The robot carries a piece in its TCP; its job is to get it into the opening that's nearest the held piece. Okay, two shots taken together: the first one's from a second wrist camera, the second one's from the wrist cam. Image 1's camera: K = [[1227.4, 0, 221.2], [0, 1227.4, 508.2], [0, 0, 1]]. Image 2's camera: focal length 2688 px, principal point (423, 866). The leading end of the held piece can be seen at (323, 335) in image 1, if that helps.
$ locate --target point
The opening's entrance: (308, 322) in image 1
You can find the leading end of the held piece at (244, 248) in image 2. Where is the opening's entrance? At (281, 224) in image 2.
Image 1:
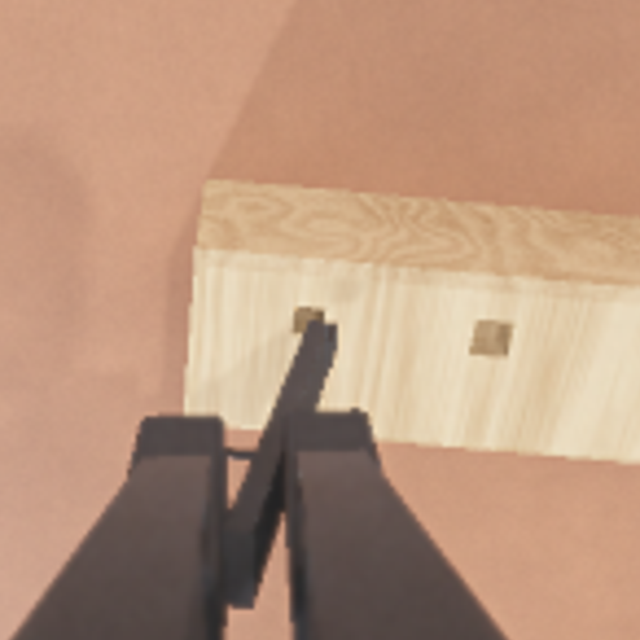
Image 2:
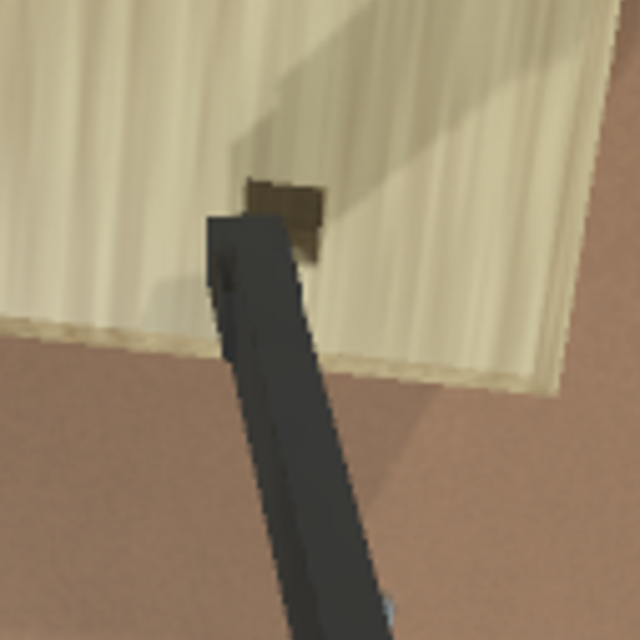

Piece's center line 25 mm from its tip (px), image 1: (302, 391)
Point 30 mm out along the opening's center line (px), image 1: (313, 417)
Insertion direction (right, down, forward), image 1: [0.04, -0.56, 0.83]
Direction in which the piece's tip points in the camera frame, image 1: [0.18, -0.42, 0.89]
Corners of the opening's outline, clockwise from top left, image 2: (246, 180), (325, 190), (316, 266), (238, 257)
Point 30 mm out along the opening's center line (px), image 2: (268, 411)
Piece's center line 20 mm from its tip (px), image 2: (286, 421)
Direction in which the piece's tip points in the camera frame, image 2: [-0.16, -0.64, 0.75]
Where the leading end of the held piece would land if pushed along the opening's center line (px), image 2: (247, 223)
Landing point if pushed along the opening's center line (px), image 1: (322, 322)

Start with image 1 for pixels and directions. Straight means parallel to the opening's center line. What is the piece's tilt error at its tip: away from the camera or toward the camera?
The tip is off by 9.1° away from the camera.

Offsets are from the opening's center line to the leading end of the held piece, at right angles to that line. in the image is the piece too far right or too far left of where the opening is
too far right

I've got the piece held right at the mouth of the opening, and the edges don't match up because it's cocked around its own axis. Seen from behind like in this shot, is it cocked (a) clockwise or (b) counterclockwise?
b

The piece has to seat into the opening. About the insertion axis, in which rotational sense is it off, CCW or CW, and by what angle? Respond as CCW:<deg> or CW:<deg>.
CCW:6.3

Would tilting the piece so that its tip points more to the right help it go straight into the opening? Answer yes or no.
no

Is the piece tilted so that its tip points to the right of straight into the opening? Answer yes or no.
yes
